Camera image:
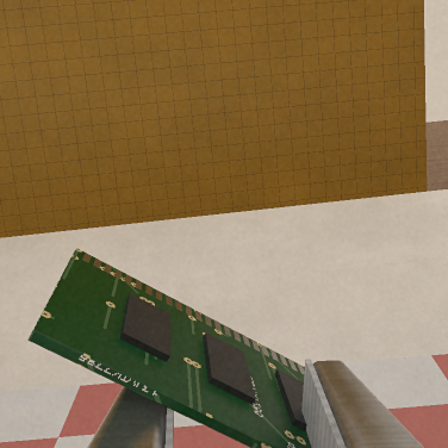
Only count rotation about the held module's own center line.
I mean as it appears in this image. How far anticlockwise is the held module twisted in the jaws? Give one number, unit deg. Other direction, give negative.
-29.5

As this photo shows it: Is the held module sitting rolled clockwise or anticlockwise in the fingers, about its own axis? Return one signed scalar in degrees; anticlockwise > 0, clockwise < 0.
-29.5

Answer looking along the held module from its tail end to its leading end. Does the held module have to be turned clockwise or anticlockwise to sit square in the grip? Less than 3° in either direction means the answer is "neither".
anticlockwise

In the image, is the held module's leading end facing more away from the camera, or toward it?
away

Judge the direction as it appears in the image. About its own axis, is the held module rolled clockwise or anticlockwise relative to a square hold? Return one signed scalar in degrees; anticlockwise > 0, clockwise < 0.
-29.5
